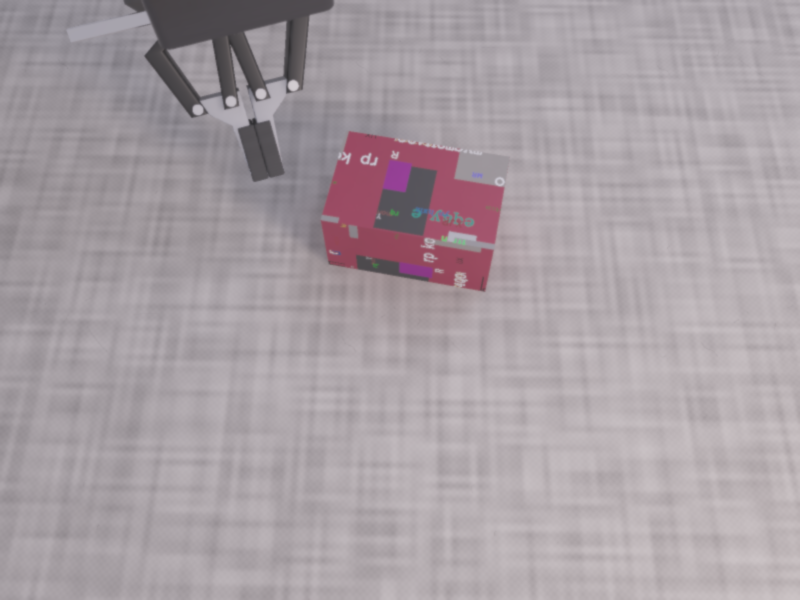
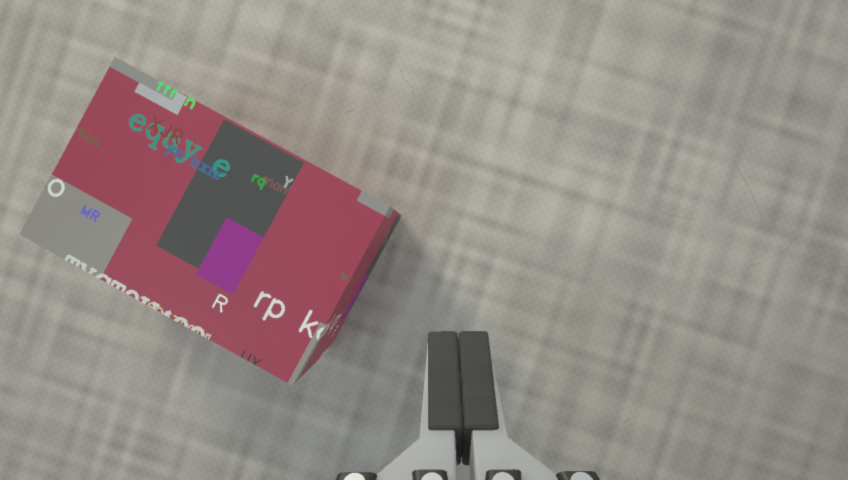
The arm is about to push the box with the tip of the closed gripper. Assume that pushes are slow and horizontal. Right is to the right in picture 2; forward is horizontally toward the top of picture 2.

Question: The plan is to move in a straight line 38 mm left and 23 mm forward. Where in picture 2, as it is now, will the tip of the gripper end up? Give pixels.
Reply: (316, 265)

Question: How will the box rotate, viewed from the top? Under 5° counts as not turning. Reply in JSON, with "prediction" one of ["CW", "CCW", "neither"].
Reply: {"prediction": "neither"}
